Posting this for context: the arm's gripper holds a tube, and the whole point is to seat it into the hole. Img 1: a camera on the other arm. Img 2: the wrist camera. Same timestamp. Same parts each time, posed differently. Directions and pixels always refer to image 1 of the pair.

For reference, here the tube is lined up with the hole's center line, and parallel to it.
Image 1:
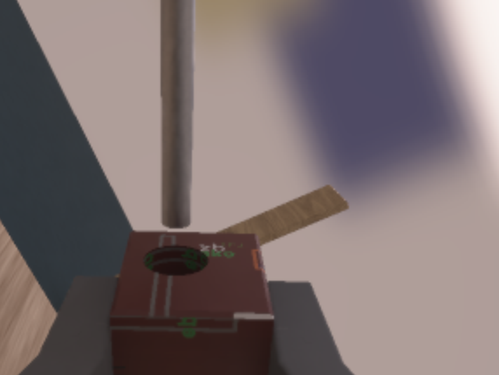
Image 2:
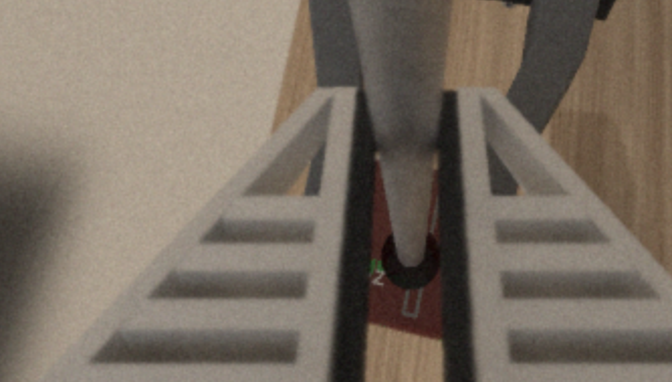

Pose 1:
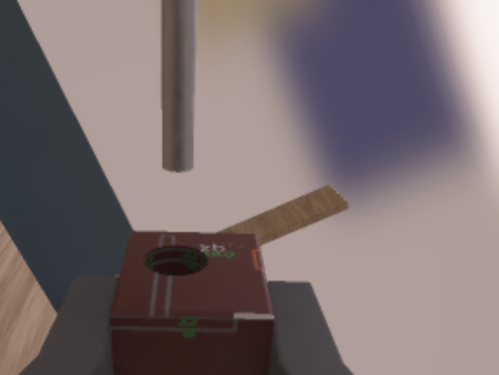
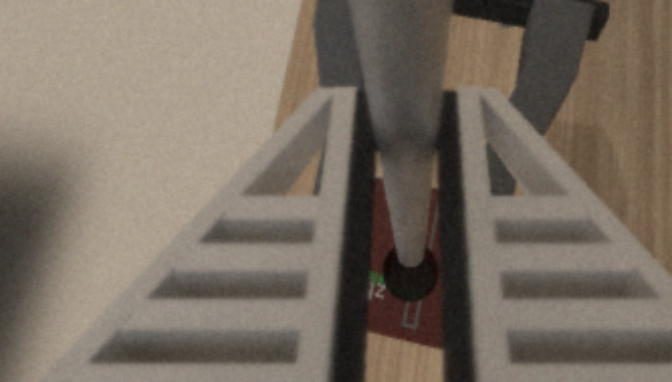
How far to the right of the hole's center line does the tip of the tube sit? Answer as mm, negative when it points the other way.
0.2

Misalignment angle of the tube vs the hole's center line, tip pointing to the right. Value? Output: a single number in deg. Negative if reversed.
0

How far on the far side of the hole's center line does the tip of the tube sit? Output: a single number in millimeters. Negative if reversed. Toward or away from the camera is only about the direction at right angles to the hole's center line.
-1.8
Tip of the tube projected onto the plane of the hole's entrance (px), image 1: (176, 264)
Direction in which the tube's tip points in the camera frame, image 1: [-0.03, 0.86, 0.52]
